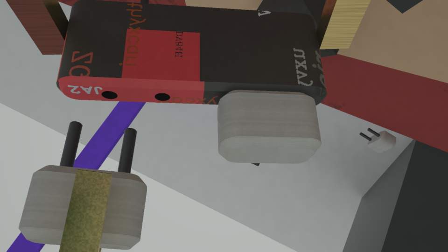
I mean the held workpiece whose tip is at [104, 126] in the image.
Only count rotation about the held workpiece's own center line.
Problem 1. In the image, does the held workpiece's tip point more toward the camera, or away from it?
away
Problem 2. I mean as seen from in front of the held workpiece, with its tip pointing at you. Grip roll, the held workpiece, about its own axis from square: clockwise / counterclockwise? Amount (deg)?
clockwise, 6 degrees
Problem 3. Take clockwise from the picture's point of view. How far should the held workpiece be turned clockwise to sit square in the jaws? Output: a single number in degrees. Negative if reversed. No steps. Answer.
6
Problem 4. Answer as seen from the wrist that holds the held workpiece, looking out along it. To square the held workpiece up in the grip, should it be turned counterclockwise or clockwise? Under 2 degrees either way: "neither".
clockwise
